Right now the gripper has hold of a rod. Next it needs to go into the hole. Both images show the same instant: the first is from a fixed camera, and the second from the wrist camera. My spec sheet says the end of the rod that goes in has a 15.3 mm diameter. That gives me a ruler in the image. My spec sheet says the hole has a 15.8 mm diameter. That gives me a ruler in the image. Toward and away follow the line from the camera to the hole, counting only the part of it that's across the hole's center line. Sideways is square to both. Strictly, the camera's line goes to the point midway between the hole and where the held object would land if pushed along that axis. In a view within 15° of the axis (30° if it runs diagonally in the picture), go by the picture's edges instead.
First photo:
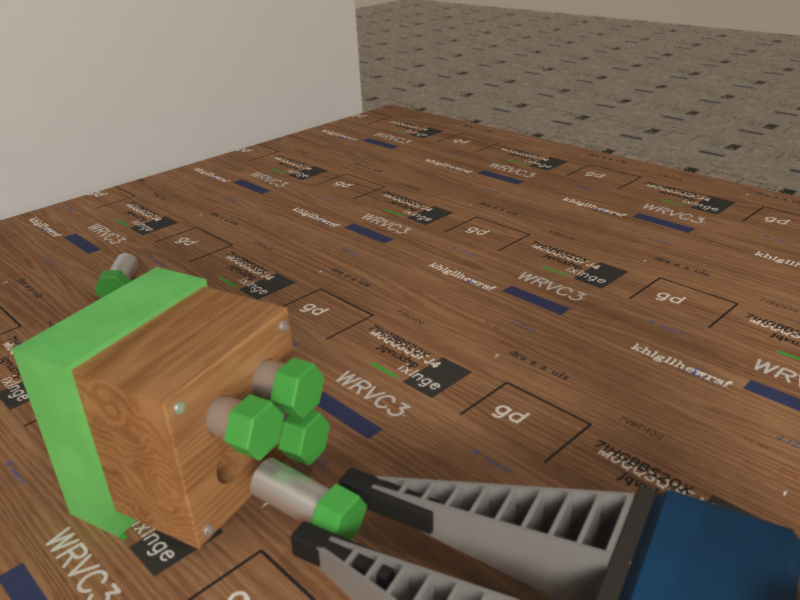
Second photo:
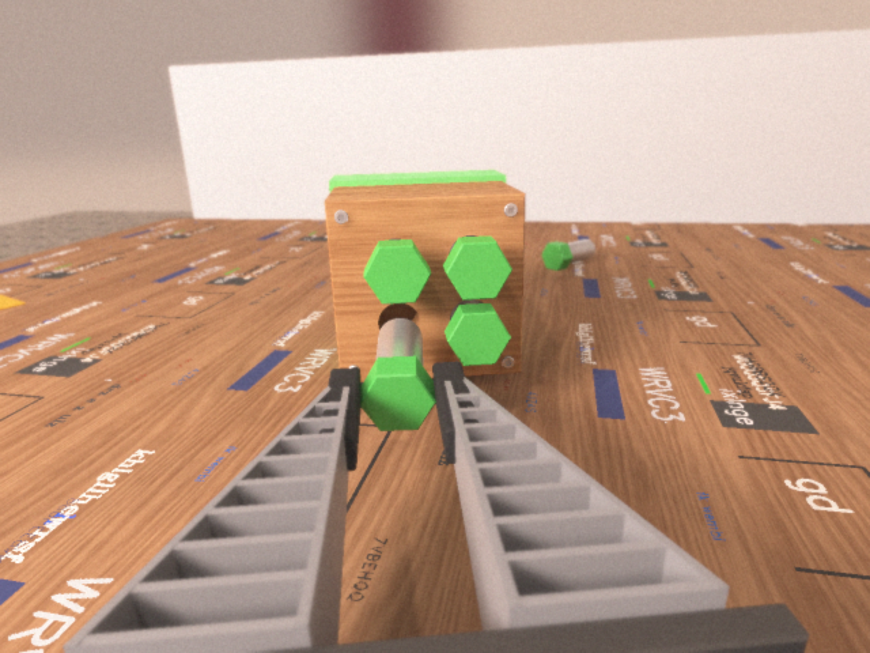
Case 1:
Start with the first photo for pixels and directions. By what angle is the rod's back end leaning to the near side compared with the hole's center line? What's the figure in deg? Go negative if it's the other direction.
-3
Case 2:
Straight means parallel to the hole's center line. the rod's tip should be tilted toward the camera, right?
no
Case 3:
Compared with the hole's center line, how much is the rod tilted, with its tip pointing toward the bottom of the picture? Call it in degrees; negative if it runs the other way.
-7
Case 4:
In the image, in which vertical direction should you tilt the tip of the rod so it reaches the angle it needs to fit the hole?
Down
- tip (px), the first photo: (263, 476)
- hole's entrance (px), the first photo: (230, 464)
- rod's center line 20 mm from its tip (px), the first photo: (305, 499)
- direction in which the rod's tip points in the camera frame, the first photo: [-0.84, -0.33, 0.42]
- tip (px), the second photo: (400, 338)
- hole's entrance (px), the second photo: (399, 322)
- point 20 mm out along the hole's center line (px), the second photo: (400, 342)
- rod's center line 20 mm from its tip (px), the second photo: (399, 367)
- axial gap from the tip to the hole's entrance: 16.4 mm
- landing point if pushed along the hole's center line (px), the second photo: (399, 322)
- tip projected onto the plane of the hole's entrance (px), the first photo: (230, 463)
